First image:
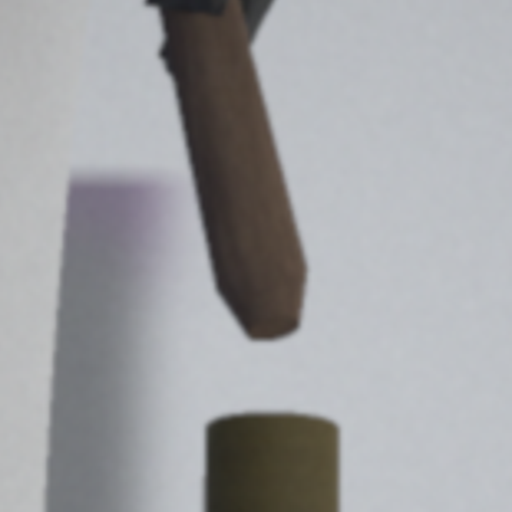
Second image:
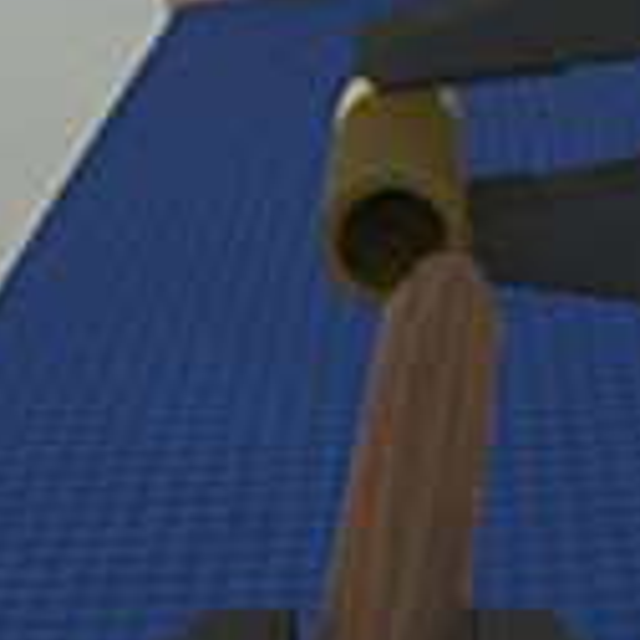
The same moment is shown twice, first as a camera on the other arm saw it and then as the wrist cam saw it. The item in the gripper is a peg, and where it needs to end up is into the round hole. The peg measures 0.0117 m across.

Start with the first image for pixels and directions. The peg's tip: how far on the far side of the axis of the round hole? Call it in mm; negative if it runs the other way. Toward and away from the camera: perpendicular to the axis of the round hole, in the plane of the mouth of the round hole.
-6.1

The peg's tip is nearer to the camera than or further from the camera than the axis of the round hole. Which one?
Nearer
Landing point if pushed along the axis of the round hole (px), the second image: [449, 239]
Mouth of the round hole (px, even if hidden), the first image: [272, 425]
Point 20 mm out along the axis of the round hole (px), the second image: [387, 321]
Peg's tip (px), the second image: [450, 278]

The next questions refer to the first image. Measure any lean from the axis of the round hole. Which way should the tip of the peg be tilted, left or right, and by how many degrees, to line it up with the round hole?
Left, 12.6 degrees

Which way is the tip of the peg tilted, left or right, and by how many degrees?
Right, 12.6 degrees
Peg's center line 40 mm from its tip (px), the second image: [402, 569]

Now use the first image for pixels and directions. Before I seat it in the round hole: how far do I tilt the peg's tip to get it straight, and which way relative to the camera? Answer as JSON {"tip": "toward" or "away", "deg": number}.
{"tip": "away", "deg": 6.9}

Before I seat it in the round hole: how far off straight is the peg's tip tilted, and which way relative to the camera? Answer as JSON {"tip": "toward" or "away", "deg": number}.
{"tip": "toward", "deg": 6.9}
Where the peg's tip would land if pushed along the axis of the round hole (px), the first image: [272, 414]
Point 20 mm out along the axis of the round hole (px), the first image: [274, 273]
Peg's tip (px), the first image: [273, 329]
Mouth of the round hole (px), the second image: [392, 241]
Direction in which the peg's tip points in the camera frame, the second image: [0.11, -0.58, 0.81]

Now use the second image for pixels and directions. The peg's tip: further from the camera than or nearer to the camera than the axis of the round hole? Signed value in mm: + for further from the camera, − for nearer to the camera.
-0.4
